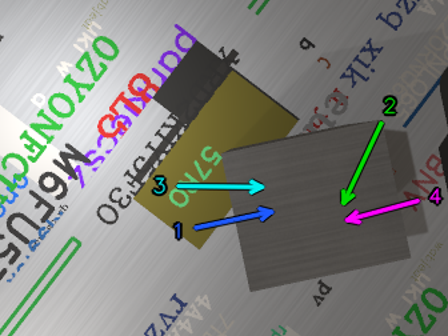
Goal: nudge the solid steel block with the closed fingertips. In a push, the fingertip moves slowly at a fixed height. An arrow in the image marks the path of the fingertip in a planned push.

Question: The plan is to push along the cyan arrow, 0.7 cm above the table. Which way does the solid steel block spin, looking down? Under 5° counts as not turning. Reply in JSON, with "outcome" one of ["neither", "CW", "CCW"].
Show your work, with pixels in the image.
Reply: The push goes from (178, 186) to (261, 187).
In the image, it goes mostly right.
The center of mass is at (305, 193). Projected to the push's height, it's at (300, 187).
The push's line passes through the center of mass.
Pushing right, through the center of mass, slides it with almost no turn.
Answer: {"outcome": "neither"}
